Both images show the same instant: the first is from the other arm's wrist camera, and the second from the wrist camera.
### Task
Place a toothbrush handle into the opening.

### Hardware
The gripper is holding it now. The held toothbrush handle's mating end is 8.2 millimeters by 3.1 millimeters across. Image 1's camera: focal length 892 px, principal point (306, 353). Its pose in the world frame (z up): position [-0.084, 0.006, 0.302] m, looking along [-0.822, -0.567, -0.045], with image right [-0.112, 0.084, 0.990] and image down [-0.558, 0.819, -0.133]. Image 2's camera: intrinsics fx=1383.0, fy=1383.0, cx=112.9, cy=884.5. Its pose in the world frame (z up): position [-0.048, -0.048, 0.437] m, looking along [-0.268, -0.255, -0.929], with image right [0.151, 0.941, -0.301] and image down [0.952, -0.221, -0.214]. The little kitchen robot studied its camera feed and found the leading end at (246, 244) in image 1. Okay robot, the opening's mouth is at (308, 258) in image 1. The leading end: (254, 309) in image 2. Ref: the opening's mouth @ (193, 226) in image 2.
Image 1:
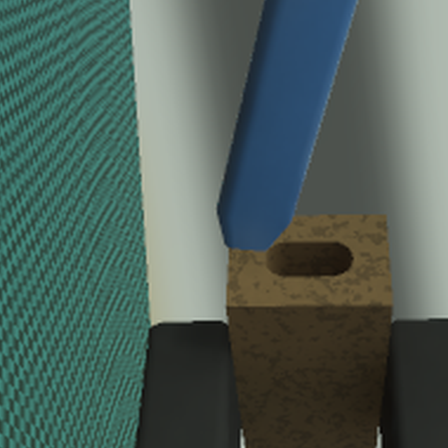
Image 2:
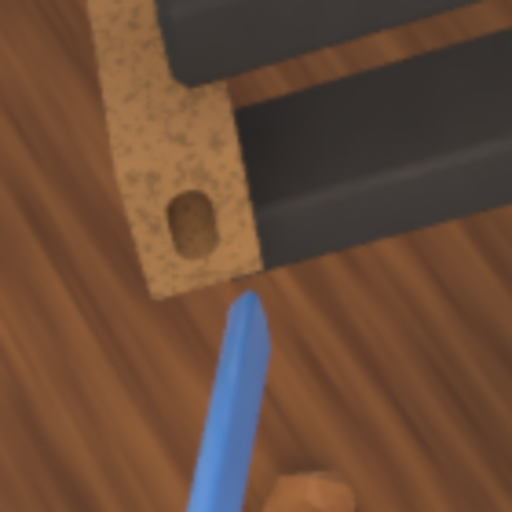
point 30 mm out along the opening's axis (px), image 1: (306, 41)
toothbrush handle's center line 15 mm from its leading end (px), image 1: (279, 120)
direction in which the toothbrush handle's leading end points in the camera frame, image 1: [-0.26, 0.72, 0.64]
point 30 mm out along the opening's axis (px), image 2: (231, 431)
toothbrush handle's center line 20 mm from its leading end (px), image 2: (233, 416)
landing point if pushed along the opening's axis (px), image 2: (243, 256)
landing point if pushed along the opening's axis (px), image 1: (251, 292)
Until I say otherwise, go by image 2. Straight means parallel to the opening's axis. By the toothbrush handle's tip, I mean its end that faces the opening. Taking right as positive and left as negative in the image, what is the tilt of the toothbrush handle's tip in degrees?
14°
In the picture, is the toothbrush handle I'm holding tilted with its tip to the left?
No
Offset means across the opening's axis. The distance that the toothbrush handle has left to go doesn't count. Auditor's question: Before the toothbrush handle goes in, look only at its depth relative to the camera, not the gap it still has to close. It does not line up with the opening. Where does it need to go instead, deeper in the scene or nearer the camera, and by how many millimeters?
Nearer the camera, 6.6 mm
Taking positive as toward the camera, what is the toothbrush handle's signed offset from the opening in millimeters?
-6.6 mm
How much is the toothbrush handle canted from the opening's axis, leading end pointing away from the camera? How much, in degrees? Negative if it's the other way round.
+15
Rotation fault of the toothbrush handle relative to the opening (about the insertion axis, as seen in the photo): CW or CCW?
CCW
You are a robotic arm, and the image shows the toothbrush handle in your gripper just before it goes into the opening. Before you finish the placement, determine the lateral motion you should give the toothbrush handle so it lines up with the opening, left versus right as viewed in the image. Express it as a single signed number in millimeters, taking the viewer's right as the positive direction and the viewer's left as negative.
-5.2 mm
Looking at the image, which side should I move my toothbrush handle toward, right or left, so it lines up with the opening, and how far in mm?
Left, 5.2 mm
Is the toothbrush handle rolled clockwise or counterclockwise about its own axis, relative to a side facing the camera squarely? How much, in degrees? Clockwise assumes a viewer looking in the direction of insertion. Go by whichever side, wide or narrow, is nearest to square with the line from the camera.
29° counterclockwise
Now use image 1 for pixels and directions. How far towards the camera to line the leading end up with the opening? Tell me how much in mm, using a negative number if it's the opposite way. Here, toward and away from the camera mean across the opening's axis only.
-4.7
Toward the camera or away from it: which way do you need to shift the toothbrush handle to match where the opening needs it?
Away
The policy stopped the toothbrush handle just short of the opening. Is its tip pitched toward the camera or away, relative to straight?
Its tip is pitched toward the camera.
